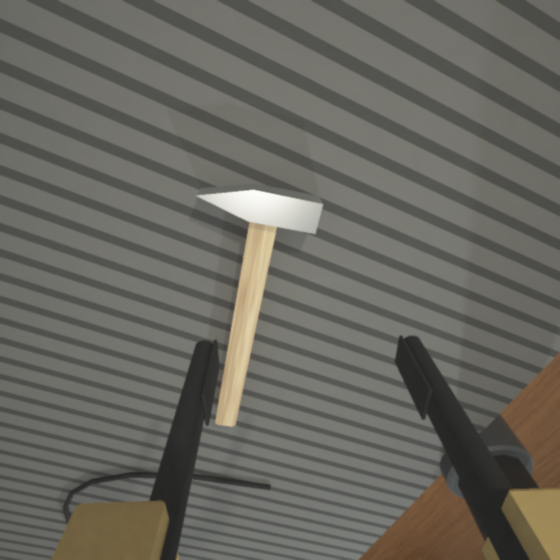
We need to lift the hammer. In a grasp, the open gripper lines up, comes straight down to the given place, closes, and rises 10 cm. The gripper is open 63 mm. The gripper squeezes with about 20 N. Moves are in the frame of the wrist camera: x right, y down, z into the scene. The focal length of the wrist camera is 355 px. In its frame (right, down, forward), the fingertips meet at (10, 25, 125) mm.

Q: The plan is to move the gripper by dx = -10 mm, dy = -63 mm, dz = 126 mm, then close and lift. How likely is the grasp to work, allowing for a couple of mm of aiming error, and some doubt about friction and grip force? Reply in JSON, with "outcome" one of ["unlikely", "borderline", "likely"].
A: {"outcome": "likely"}
